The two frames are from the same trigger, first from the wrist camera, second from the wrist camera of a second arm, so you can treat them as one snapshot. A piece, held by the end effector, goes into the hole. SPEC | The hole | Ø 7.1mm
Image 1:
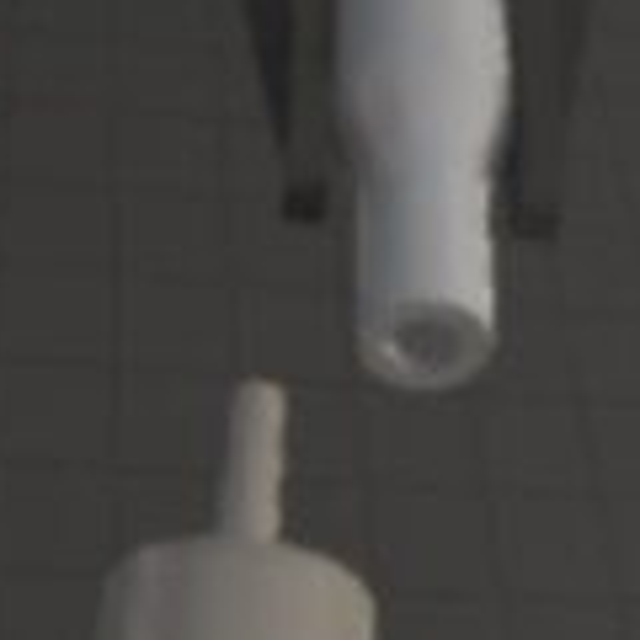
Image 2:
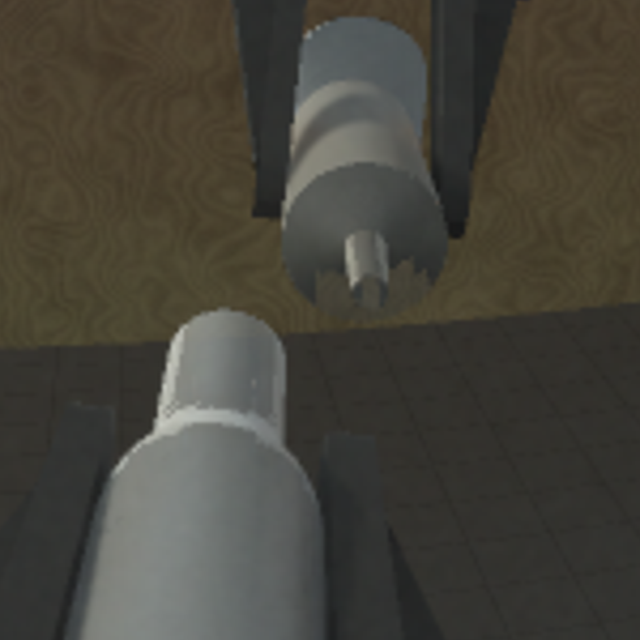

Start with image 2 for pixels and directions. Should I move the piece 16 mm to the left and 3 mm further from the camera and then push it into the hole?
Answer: No. Swing the piece's rear end 6° nearer to the camera, pivoting on its tip. Then make that move, and push it straight in.
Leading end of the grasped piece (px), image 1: [258, 395]
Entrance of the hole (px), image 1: [425, 346]
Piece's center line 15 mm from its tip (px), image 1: [244, 544]
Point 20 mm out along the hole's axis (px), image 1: [428, 515]
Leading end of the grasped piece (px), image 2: [370, 292]
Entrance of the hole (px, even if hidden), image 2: [227, 362]
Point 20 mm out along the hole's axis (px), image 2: [235, 287]
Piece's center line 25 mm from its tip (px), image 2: [363, 233]
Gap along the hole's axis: 12 mm
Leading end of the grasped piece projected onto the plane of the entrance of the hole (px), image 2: [375, 337]
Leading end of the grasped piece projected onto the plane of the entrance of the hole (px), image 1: [265, 298]
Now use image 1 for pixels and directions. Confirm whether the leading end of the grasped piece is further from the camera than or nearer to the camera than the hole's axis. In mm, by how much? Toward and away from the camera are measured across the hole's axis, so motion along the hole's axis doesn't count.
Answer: 6 mm nearer
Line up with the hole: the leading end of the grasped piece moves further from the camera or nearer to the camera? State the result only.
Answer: Further
